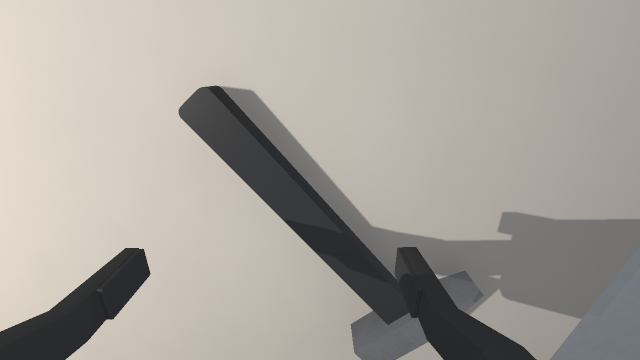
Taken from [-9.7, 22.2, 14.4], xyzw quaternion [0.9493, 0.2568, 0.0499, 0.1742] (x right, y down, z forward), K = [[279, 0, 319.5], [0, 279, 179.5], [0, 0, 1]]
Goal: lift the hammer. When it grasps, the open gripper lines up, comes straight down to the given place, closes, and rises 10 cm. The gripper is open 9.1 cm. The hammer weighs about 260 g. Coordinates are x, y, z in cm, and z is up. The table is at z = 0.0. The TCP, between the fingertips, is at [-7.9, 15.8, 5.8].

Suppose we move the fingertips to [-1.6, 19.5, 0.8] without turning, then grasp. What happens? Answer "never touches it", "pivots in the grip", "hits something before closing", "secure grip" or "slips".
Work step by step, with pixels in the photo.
Open fingertips: [337, 201] and [505, 201]
Their height above the table: 0.8 cm
Way in: a finger hits the hammer at [329, 218].
Answer: hits something before closing
